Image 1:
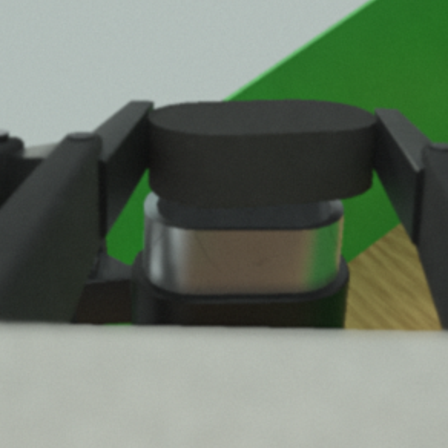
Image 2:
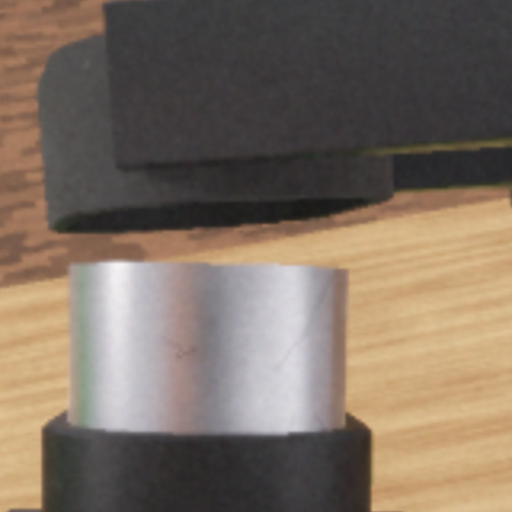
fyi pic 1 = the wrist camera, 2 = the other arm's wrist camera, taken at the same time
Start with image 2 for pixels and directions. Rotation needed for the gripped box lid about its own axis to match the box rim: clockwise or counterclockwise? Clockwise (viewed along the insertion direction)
Clockwise
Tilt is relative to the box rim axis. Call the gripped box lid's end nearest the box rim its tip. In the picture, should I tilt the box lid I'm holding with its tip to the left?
Yes
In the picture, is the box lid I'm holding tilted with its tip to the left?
No
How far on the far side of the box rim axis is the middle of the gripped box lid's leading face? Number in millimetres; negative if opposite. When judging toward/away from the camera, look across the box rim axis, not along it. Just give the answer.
+4.0
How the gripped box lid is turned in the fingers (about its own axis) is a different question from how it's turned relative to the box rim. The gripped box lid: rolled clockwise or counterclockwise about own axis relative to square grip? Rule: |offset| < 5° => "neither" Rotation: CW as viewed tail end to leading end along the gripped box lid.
Counterclockwise
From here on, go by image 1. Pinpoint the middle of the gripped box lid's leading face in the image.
[262, 180]
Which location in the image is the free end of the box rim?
[245, 203]
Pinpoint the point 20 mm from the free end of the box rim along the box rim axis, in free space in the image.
[249, 127]
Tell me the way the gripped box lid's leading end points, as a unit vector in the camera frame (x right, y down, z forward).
[-0.04, 0.98, 0.22]
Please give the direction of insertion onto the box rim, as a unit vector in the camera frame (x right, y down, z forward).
[-0.07, 0.96, 0.28]
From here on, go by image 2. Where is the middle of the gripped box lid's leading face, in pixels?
[209, 217]
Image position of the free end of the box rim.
[209, 271]
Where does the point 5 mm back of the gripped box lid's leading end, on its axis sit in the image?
[206, 173]
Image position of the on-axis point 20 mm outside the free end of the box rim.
[210, 88]
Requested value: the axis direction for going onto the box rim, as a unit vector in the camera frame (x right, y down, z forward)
[-0.01, 0.99, 0.13]
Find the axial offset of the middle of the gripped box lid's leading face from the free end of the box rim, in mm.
6.3 mm
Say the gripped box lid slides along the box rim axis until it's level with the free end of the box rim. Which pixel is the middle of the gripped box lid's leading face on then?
[209, 272]
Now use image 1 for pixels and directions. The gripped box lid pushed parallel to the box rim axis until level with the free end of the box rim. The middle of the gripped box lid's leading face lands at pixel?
[261, 204]
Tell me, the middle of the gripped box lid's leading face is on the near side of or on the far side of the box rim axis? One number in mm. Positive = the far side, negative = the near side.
+0.4
